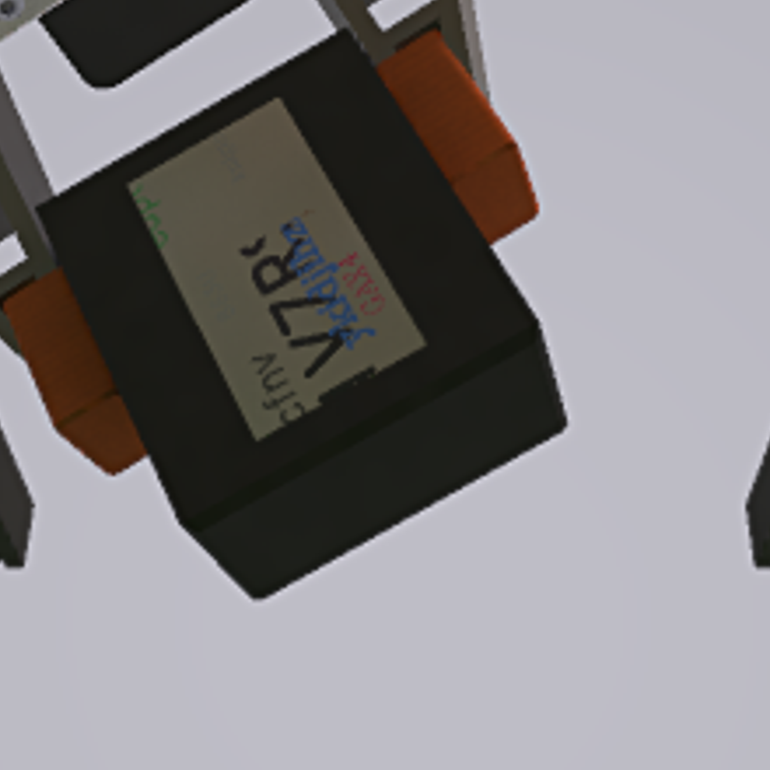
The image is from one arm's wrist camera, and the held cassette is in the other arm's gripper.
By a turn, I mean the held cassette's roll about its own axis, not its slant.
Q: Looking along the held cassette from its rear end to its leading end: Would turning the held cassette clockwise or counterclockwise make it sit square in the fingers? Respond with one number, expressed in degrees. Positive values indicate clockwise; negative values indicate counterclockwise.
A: 3
